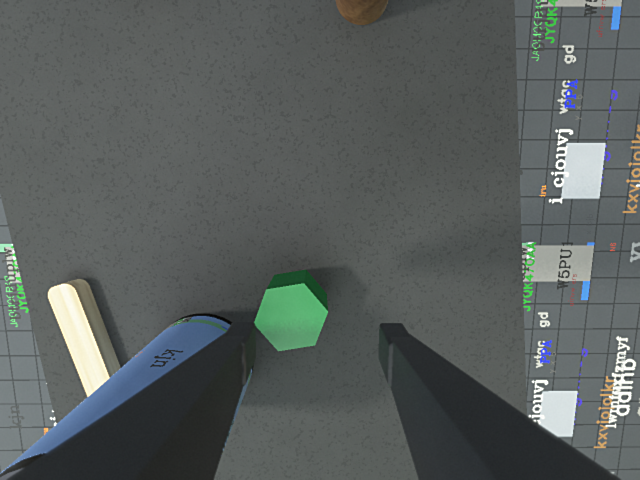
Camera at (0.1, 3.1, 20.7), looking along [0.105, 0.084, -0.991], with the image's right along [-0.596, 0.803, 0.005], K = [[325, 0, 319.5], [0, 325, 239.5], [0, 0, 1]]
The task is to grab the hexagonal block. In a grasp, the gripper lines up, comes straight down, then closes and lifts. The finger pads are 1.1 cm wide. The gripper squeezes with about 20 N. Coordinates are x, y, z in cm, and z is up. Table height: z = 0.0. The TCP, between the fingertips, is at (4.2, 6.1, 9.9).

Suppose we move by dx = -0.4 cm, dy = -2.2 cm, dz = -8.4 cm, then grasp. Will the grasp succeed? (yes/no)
no

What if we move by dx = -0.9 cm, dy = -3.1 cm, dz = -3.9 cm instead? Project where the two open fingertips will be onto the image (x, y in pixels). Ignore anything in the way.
(228, 250) and (322, 251)

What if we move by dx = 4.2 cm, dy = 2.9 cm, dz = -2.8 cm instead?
(267, 420) and (361, 420)
